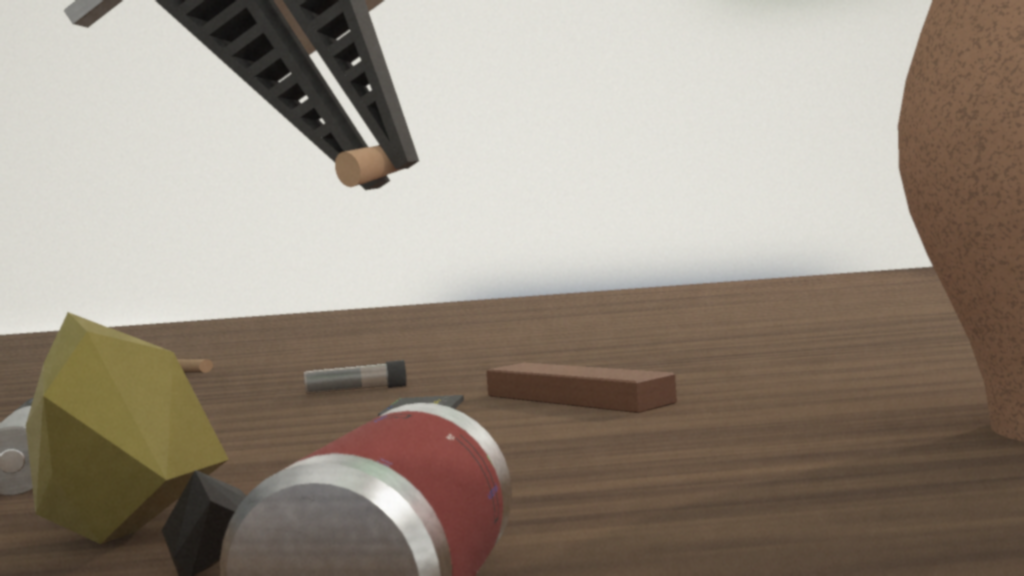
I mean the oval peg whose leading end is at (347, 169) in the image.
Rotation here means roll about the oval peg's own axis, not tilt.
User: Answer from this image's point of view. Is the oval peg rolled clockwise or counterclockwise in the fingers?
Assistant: Clockwise

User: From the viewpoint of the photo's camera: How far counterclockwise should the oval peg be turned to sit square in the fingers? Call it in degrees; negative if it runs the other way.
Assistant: 18

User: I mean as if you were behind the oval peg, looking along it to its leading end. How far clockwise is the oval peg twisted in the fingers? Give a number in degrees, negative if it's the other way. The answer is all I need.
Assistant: -18

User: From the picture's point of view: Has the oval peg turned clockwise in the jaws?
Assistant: Yes
